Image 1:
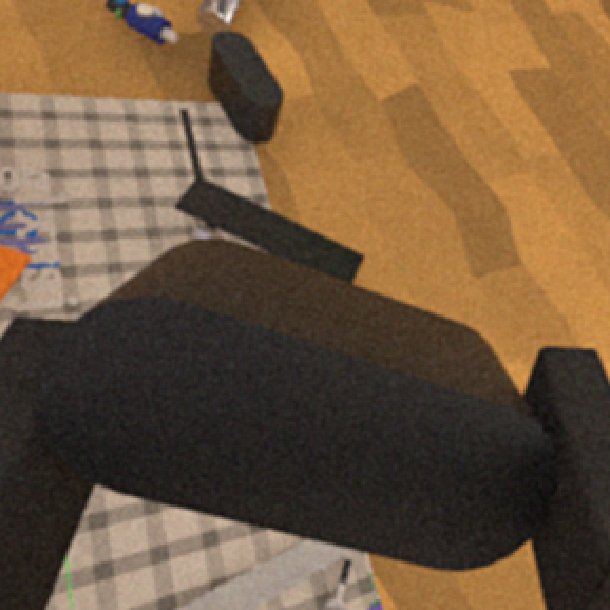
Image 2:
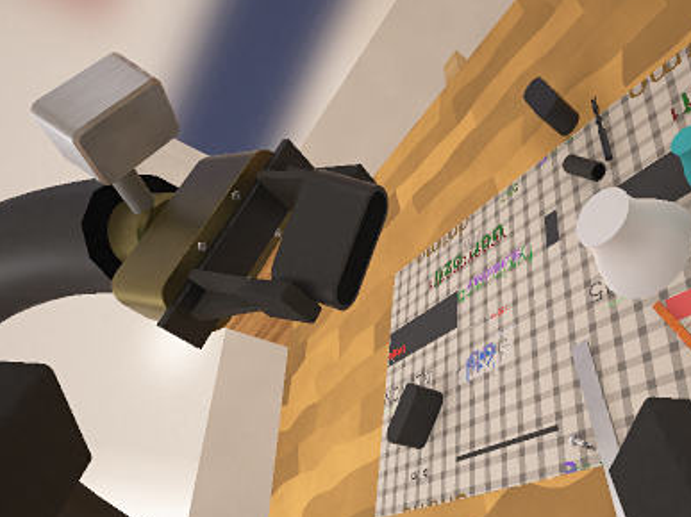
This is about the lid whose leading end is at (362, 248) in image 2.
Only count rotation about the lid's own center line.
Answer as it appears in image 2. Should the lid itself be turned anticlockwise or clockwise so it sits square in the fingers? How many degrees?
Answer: 17° clockwise

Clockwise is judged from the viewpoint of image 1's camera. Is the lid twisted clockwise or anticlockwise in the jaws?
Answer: Clockwise

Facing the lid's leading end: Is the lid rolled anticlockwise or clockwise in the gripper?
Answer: Anticlockwise

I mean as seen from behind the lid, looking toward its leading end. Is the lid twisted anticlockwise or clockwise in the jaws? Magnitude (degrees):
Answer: 17° clockwise
